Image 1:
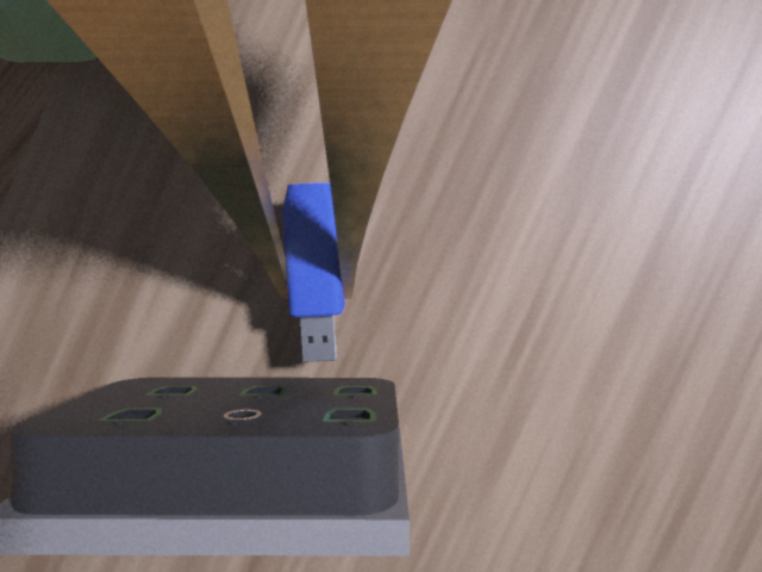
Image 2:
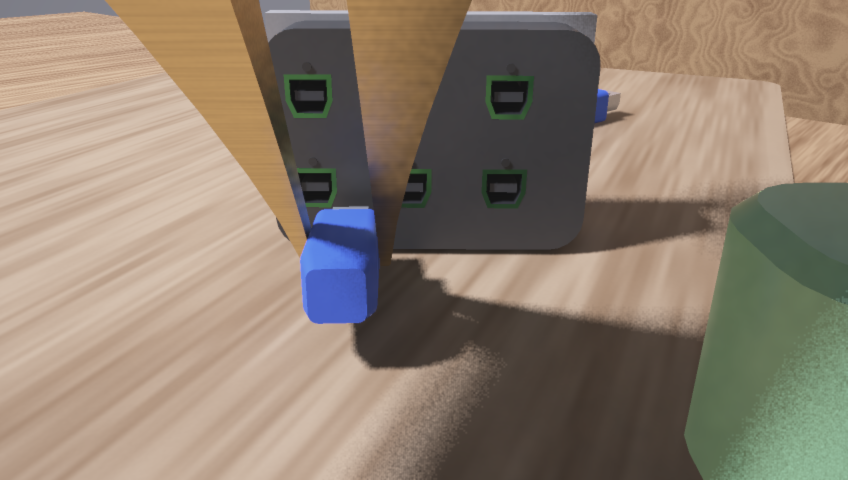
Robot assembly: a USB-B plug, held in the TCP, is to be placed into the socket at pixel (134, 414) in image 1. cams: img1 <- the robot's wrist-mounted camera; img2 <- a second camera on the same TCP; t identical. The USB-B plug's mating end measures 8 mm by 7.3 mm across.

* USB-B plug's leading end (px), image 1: (320, 357)
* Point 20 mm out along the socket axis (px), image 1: (133, 317)
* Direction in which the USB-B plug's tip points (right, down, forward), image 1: [0.04, 0.99, 0.13]
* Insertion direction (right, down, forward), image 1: [0.00, 1.00, 0.02]
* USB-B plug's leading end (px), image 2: (351, 221)
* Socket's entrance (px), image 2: (509, 97)
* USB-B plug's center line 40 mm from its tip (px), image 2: (338, 288)
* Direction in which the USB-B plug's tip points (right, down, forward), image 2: [-0.04, -0.31, 0.95]
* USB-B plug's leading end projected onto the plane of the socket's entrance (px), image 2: (354, 210)
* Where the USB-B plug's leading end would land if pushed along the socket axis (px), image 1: (320, 385)

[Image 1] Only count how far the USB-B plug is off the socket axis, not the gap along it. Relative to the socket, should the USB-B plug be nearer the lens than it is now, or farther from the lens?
Nearer

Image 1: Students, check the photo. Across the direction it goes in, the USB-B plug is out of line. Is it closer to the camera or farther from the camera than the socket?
Farther

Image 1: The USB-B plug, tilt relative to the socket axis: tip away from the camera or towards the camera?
Away

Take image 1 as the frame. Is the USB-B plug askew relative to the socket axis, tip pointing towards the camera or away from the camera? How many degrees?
Away, 5 deg

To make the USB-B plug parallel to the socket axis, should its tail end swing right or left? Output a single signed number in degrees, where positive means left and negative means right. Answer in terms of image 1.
-4

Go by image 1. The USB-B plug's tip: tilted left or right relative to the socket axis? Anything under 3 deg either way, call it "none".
Right

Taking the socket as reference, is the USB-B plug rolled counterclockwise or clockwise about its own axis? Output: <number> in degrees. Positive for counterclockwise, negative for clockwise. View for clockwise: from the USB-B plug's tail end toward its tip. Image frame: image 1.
0

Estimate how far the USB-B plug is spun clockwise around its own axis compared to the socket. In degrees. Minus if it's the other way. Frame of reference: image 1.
0
